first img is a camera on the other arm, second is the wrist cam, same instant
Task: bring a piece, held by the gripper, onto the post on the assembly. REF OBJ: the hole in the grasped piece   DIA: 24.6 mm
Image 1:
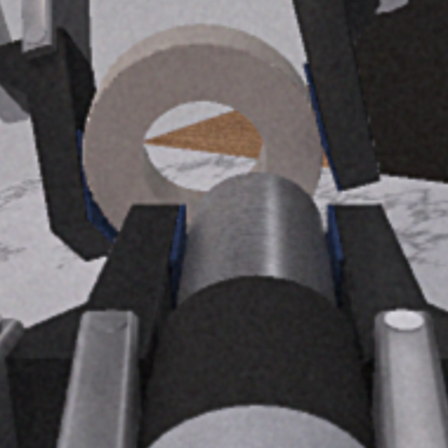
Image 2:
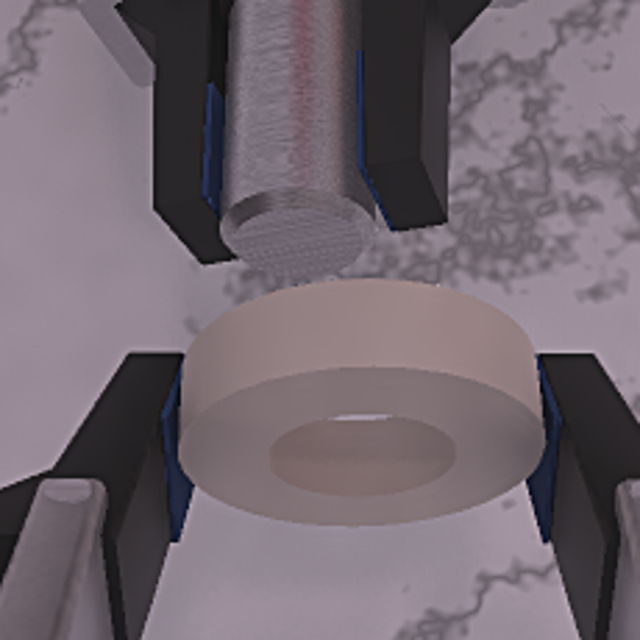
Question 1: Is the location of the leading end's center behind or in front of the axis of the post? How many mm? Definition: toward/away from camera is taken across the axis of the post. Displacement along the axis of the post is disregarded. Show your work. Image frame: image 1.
Image 1: leading end at [203, 161], post at [256, 231]
Image 2: leading end at [359, 378], post at [298, 244]
Let g be the gap along the axis, d the offset away from image 1's camera, and s the offset to the right in image 1
s ≈ -10.6 mm
In image 1 it looks 13.6 mm out along the axis: 0.41 g - 0.91 d - 0.07 s = 13.6
In image 2 it looks 17.4 mm out along the axis: 0.85 g + 0.47 d + 0.22 s = 17.4
Solving: g = 24.8 mm, d = -2.9 mm
So: 2.9 mm in front
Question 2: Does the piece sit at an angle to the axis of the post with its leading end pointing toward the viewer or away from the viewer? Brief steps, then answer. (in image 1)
Leading end at [203, 161]
10 mm back along its center line: [203, 140]
If it were straight, that would be at [206, 144]
The difference has a component of 3.6 px toward the viewer
At about 4.66 px/mm, that's 3.6 / 4.66 = 0.8 mm
Its back end leans asin(0.8 / 10) = 5° that way, so its leading end points away from the viewer
So: Away
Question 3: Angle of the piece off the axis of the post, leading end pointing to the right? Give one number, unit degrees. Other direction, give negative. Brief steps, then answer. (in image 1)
Leading end at [203, 161]
10 mm back along its center line: [203, 140]
If it were straight, that would be at [206, 144]
The difference has a component of 2.5 px to the left
At about 4.89 px/mm, that's 2.5 / 4.89 = 0.5 mm
Its back end leans asin(0.5 / 10) = 3° that way, so its leading end points to the right
So: +3
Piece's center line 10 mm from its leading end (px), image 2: [361, 445]
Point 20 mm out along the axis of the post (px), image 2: [296, 367]
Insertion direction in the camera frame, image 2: [-0.01, -0.93, 0.37]
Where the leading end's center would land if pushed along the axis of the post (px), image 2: [358, 219]
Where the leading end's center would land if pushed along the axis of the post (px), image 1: [196, 210]
